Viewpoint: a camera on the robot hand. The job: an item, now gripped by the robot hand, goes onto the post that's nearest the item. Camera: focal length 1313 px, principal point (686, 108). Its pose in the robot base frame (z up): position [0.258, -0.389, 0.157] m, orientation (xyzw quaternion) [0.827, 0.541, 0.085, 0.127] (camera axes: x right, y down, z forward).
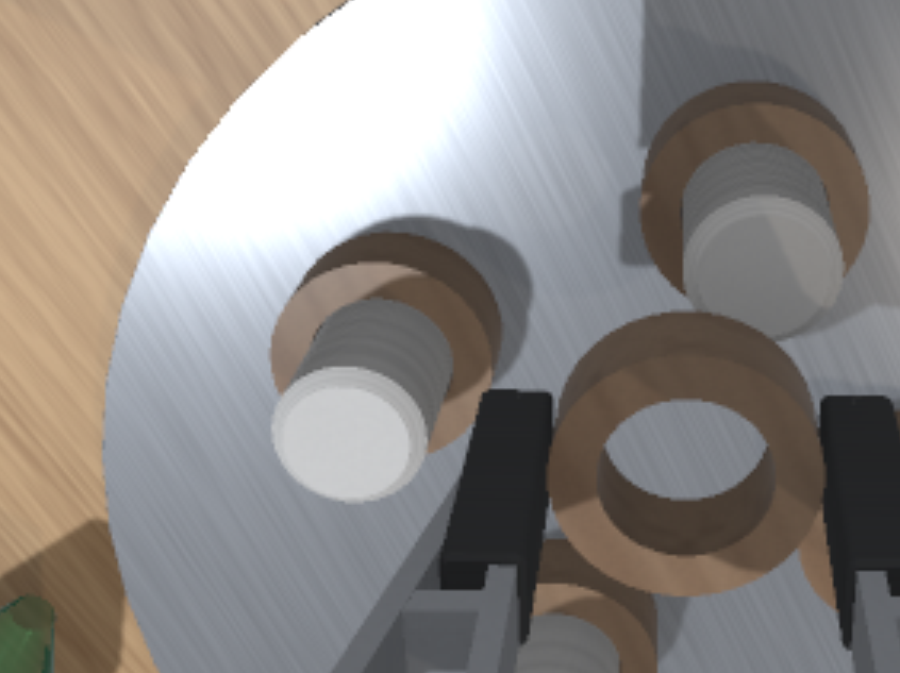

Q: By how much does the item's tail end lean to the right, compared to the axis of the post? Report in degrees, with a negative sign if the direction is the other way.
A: 0
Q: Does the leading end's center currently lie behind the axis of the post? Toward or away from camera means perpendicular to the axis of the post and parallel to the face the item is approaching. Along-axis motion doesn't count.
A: Yes
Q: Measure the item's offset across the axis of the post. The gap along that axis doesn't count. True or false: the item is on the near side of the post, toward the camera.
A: False
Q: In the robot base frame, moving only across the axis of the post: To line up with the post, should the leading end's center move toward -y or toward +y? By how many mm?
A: +y, 13.2 mm
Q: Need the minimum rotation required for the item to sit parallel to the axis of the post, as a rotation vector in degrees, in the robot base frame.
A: [0, 0, 0]
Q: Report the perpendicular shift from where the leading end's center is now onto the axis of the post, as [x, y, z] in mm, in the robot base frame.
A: [-10.1, 13.2, 0.0]
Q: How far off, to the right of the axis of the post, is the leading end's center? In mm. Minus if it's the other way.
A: -9.0
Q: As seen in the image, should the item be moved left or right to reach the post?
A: Right
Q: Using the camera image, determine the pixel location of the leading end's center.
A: (685, 427)
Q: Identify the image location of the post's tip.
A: (763, 277)
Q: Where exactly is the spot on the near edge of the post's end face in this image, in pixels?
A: (760, 215)
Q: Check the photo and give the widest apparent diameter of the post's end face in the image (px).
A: 133 px
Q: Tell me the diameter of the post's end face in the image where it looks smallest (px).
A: 120 px
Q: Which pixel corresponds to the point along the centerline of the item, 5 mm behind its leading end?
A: (686, 453)
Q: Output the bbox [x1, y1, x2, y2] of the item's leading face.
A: [556, 309, 815, 537]
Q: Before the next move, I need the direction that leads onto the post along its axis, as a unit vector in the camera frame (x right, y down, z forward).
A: [0.00, -0.30, 0.95]
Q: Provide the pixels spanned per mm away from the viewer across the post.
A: 8.8
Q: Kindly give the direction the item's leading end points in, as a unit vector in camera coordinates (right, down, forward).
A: [0.00, -0.30, 0.95]
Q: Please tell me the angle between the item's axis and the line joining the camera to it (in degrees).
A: 31°
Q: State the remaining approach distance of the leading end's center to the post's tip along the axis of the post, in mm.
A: 5.0 mm
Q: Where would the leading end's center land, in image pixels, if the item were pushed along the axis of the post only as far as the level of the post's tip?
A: (685, 401)
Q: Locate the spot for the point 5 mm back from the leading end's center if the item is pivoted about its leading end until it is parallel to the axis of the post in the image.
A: (686, 453)
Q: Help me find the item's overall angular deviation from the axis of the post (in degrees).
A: 0°
